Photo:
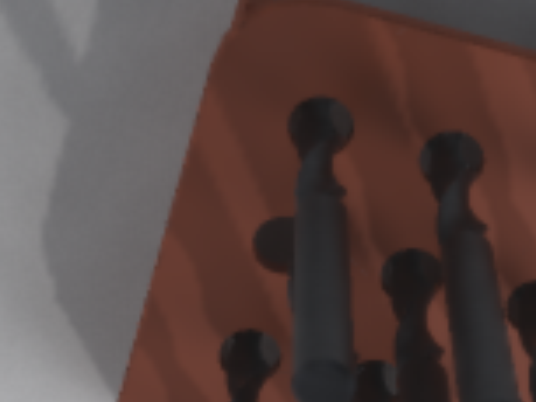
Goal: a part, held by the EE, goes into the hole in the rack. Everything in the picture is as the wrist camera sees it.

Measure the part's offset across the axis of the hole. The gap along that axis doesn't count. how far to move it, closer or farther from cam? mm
farther, 0.7 mm
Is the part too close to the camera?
Yes.
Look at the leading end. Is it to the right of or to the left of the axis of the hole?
right
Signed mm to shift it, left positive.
2.0 mm
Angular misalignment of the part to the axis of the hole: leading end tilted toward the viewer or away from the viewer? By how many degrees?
Unclear from this view: probably between 26° toward and 13° away. I'd look again from closer, or from another side.
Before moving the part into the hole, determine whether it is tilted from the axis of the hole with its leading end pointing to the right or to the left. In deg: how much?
Can't tell exactly from this view: probably between 20° left and 19° right. A closer look or another angle would help.
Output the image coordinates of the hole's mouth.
(284, 245)
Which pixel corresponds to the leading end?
(301, 258)
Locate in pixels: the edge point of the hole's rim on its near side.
(284, 216)
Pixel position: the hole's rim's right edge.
(316, 245)
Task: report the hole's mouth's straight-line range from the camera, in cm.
22.8 cm
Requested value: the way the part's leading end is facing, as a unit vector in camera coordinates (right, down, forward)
[-0.16, -0.43, 0.89]
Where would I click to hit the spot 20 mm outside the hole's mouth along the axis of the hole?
(282, 327)
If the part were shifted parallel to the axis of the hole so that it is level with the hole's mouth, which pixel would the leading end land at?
(301, 240)
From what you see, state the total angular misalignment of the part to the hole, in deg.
8°
